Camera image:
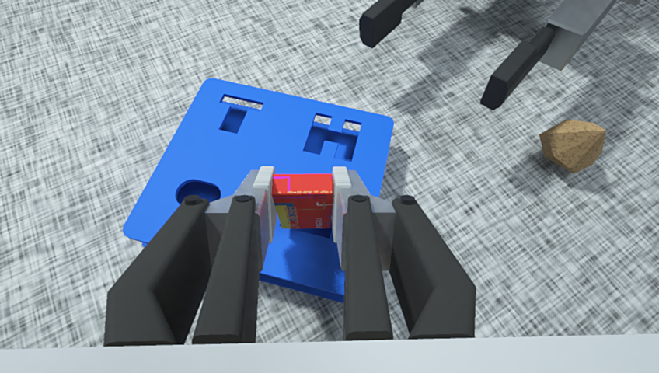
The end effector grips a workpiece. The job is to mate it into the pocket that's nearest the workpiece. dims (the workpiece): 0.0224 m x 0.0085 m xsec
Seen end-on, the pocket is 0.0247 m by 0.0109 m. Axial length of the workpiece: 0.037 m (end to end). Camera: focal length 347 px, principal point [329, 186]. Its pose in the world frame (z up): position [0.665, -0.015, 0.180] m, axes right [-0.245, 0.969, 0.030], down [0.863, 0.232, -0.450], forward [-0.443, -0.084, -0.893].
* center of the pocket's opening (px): [307, 221]
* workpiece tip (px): [306, 220]
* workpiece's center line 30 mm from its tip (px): [303, 192]
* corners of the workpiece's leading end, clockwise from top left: [282, 212], [330, 211], [330, 228], [281, 229]
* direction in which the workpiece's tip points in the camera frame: [-0.02, 0.45, 0.89]
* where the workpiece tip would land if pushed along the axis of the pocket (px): [306, 224]
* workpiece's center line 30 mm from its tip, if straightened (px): [304, 192]
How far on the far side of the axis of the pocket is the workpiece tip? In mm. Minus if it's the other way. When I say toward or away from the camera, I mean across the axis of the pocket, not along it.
-1.3
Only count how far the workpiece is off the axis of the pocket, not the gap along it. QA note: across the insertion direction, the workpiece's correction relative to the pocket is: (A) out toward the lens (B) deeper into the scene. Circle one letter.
B
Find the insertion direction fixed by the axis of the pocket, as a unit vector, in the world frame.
[0.00, 0.00, -1.00]
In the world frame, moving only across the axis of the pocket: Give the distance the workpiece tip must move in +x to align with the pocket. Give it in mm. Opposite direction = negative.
-1.4
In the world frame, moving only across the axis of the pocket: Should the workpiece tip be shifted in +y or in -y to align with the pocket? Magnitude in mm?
-y, 0.1 mm
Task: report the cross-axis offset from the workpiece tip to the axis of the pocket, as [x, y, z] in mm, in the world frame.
[-1.4, -0.1, 0.0]
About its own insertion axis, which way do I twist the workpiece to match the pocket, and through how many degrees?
Clockwise, through 16 degrees.
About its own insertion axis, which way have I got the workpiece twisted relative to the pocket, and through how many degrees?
Counterclockwise, through 16 degrees.
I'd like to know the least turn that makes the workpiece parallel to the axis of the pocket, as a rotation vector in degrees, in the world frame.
[-1, 0, 0]
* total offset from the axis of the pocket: 1.4 mm
